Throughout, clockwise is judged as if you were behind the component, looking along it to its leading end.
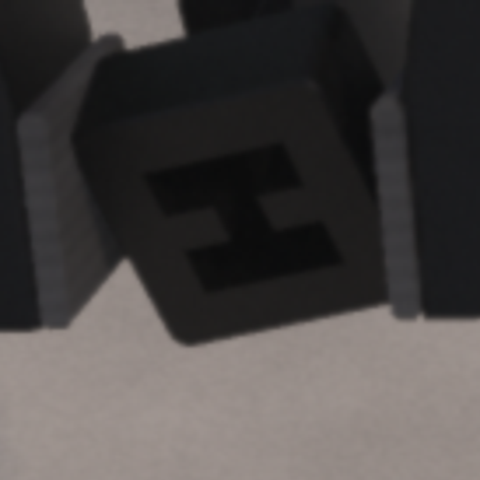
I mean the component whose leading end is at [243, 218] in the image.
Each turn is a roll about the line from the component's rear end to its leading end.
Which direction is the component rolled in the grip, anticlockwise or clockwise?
Clockwise
